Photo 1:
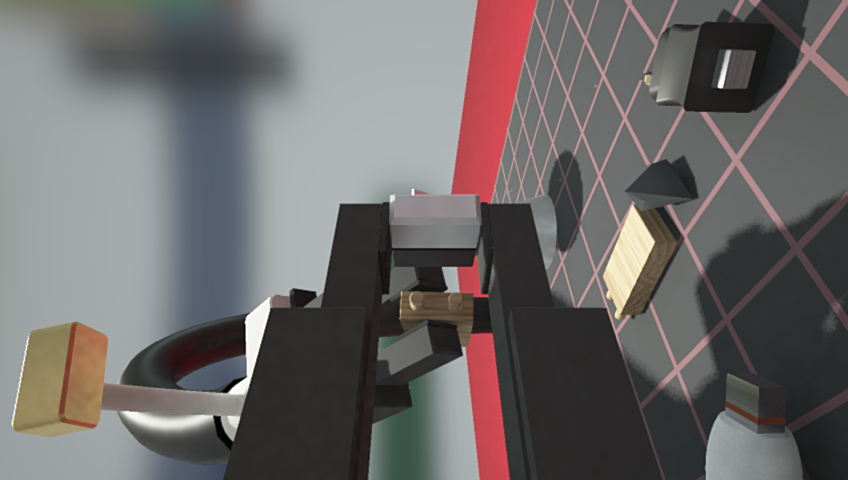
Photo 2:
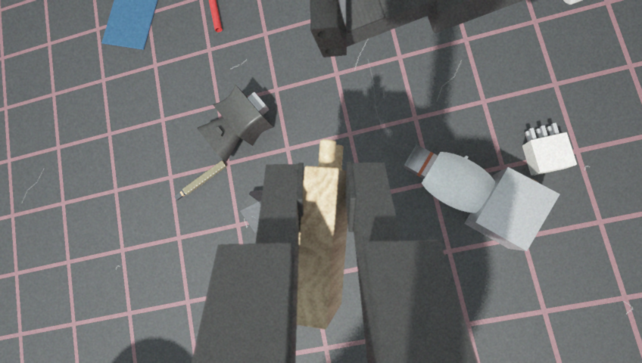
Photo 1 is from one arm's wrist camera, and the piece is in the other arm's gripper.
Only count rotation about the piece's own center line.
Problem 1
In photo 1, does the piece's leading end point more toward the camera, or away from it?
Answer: toward
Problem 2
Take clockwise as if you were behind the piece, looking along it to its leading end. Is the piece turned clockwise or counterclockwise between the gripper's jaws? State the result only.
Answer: counterclockwise
